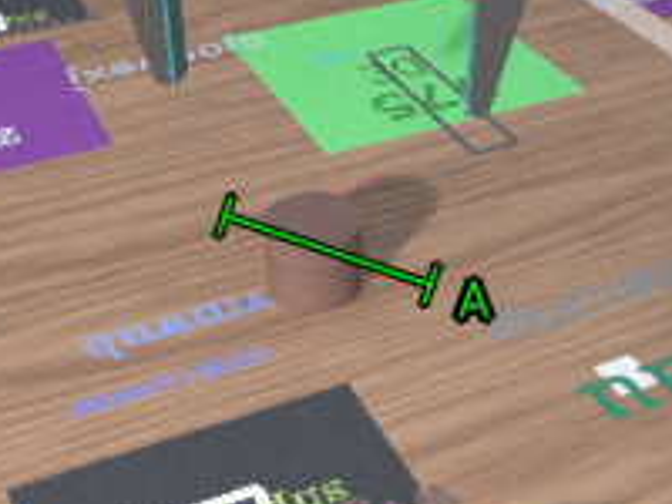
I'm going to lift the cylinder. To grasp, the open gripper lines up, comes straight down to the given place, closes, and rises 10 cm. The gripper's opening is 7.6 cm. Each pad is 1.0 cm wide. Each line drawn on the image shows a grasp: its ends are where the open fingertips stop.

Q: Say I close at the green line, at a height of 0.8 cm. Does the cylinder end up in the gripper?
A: Yes.
